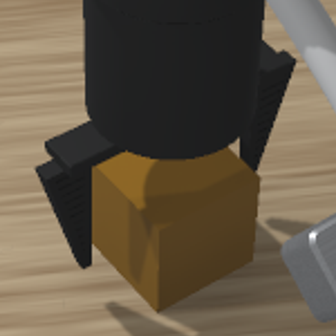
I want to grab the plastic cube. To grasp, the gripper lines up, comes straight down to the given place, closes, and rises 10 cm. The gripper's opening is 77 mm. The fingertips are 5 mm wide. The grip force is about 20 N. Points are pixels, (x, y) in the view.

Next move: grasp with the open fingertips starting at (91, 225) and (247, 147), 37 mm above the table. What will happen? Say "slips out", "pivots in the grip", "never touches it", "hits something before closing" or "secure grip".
secure grip
